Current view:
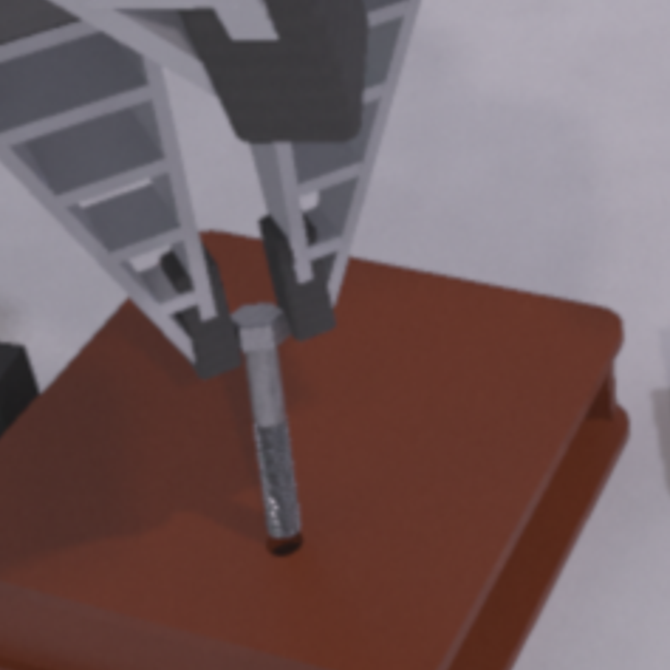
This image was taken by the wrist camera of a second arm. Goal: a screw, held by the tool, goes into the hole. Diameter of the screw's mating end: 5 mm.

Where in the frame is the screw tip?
(284, 529)
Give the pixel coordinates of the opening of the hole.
(284, 542)
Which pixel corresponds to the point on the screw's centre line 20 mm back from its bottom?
(269, 414)
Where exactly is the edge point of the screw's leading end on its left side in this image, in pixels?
(268, 532)
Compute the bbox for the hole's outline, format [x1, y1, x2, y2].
[265, 528, 303, 556]
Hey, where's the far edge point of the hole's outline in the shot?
(281, 529)
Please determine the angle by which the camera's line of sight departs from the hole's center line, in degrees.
44.5
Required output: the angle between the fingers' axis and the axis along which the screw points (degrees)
14.4
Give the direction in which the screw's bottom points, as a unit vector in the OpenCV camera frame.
[0.04, 0.93, 0.36]
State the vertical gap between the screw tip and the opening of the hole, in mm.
1.7
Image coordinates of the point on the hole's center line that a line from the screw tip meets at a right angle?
(282, 535)
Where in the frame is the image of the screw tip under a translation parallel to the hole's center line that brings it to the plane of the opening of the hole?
(286, 537)
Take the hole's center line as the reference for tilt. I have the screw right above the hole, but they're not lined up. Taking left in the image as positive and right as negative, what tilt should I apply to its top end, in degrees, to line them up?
4.6°
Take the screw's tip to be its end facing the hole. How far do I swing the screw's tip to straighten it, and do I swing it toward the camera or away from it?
14.4°, away from the camera
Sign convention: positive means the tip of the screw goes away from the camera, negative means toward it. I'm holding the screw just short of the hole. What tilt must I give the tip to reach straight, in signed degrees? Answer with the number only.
14.4
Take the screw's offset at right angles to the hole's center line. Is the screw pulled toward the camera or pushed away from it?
pushed
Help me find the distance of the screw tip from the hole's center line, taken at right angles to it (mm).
1.1
